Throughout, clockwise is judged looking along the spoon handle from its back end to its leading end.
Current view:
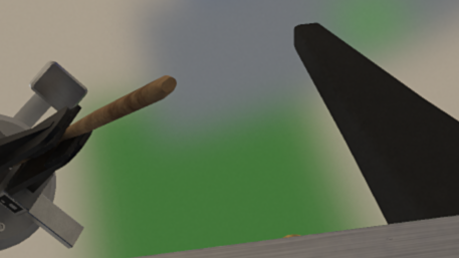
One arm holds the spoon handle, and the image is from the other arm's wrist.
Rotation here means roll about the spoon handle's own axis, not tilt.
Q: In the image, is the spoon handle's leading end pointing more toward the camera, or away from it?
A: toward
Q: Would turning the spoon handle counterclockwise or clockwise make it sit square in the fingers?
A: clockwise
